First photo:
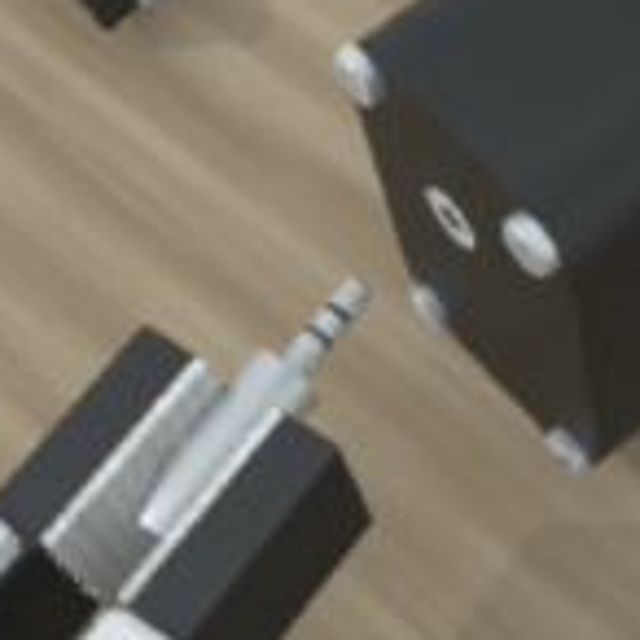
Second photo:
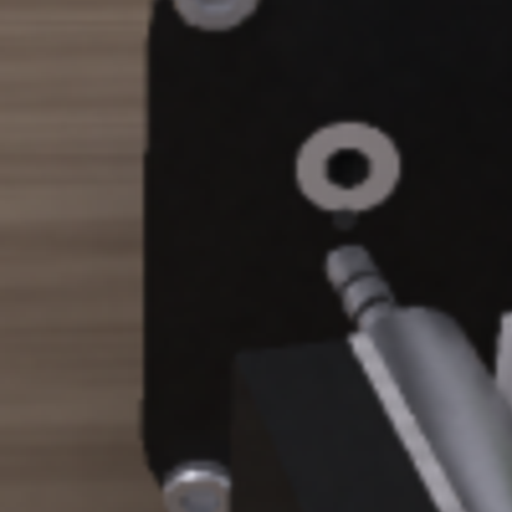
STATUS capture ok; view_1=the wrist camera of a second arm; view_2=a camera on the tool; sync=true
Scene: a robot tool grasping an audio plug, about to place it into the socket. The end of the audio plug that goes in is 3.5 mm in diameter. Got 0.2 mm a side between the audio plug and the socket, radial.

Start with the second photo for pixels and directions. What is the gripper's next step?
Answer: Swing the audio plug's tail end 14.5° left, pivoting on its tip. Move the audio plug 1 mm right and 1 mm towards the camera. Then guide it straight in.
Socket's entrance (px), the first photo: (451, 218)
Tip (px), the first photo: (361, 284)
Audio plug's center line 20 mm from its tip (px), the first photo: (252, 417)
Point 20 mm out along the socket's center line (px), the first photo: (313, 321)
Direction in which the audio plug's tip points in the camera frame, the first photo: [0.57, -0.77, 0.29]
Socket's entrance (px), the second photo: (347, 168)
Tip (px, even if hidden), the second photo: (345, 260)
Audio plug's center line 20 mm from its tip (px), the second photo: (430, 412)
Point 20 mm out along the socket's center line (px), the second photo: (359, 301)
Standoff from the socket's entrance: 13 mm
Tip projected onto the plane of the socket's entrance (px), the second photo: (339, 177)
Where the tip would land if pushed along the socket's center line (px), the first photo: (448, 219)

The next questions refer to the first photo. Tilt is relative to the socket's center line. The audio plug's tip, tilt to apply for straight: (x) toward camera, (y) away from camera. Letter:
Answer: x
